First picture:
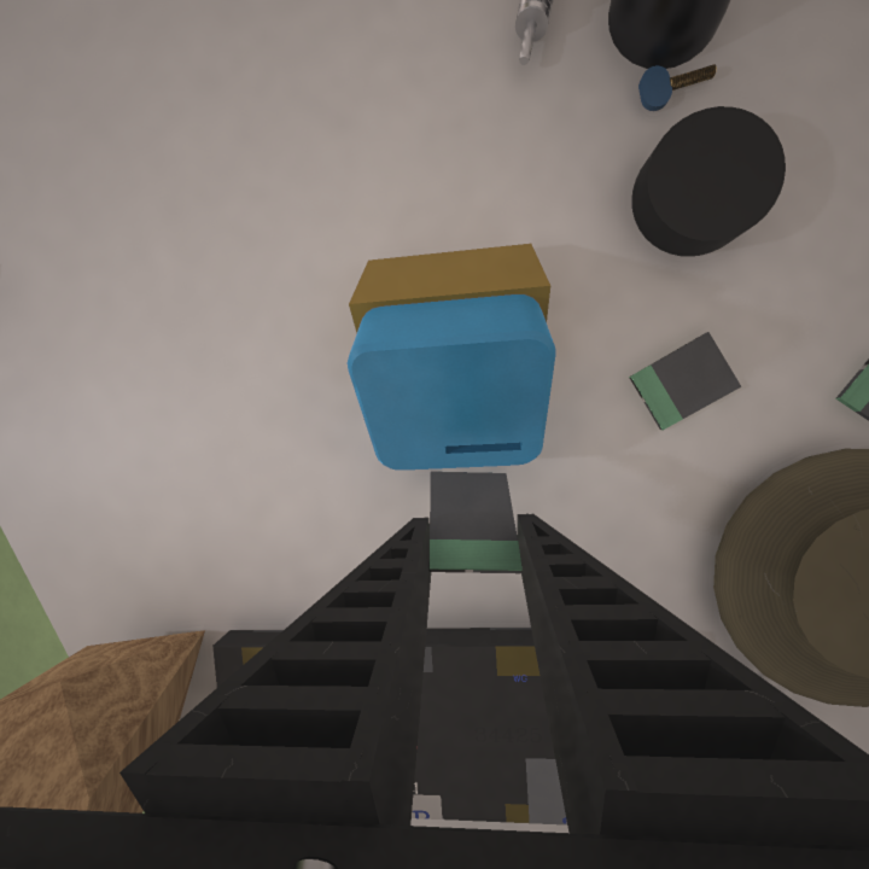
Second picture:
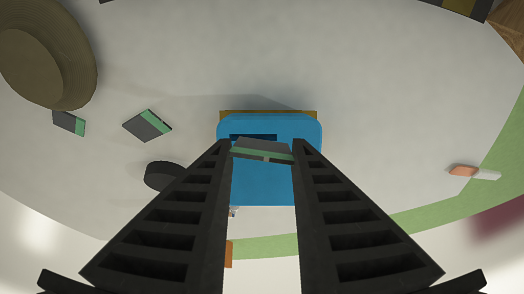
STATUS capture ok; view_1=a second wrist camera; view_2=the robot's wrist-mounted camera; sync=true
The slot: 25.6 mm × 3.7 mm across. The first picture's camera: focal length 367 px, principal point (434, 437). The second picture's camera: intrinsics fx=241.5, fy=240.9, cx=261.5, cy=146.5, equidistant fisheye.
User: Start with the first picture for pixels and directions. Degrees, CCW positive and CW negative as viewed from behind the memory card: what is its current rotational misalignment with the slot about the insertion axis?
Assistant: -8°
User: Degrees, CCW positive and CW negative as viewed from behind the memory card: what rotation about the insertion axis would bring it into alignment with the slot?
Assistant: 8°
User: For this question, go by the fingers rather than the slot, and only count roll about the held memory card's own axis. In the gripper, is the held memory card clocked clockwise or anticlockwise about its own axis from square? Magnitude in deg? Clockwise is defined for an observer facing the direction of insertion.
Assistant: 8° clockwise
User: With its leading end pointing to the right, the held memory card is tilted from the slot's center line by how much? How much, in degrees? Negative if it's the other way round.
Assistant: -2
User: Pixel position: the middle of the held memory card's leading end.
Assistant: (468, 473)
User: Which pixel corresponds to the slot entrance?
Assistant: (483, 448)
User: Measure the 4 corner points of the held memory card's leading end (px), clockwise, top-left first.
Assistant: (430, 470), (506, 472), (505, 476), (430, 475)
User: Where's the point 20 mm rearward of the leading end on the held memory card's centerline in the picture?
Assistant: (472, 529)
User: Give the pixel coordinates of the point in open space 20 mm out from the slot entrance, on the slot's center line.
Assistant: (487, 496)
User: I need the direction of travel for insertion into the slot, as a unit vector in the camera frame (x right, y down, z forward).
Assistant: [0.03, -0.71, 0.71]
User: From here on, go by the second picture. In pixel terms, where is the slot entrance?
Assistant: (253, 137)
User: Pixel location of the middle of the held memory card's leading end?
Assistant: (263, 141)
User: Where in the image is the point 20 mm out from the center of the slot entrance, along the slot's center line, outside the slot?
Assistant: (251, 146)
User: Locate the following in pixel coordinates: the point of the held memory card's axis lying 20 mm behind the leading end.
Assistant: (262, 151)
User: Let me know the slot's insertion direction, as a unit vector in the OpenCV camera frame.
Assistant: [-0.01, -0.23, 0.97]
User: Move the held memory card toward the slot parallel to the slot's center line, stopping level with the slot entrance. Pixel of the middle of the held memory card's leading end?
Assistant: (263, 137)
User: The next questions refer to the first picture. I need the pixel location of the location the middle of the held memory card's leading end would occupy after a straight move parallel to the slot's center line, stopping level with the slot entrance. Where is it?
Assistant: (467, 449)
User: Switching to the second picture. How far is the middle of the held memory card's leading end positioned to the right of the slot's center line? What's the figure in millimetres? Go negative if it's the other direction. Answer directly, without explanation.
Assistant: 5.3
